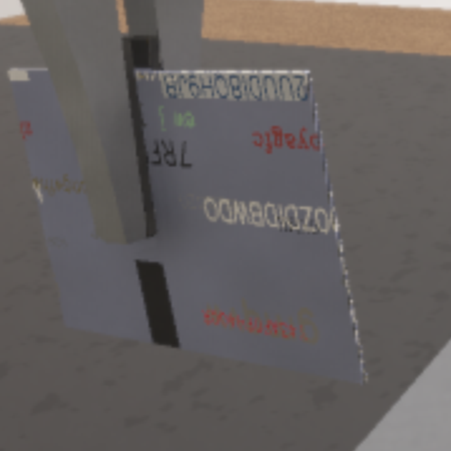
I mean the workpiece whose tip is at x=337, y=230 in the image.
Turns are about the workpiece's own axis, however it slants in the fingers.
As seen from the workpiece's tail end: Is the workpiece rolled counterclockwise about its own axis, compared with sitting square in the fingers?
No
